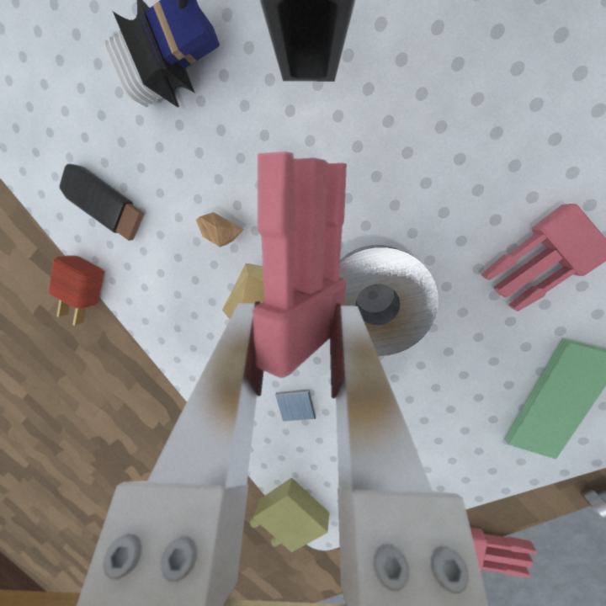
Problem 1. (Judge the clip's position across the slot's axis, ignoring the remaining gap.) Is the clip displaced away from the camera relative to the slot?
Yes

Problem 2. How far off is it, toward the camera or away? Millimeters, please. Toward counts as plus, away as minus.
-2.2 mm

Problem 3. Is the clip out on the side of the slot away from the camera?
Yes

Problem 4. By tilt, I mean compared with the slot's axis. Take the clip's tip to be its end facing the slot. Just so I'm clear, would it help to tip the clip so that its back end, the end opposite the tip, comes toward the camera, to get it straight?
No
